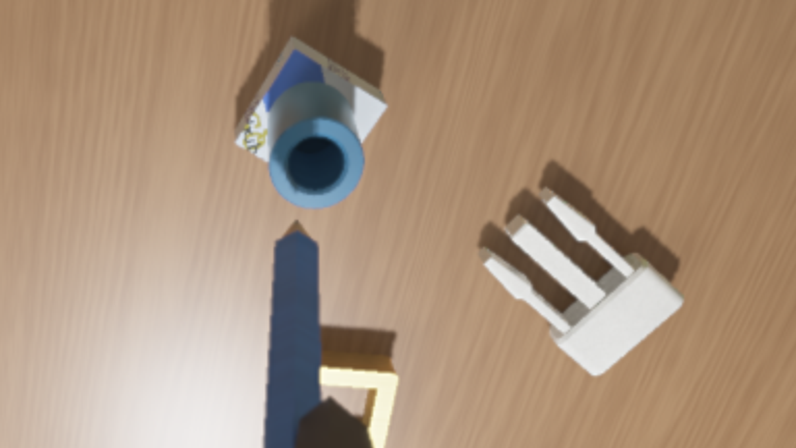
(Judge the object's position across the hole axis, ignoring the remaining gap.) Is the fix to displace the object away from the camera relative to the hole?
No

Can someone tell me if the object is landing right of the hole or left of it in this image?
It's landing left of it.

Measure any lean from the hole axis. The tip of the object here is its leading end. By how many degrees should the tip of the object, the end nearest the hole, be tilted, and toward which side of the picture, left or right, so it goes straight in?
3° to the left

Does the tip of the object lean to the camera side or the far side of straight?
It leans to the camera side, by 2°.

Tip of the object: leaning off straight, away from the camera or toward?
Toward

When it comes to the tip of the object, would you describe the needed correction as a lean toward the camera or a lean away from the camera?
Away
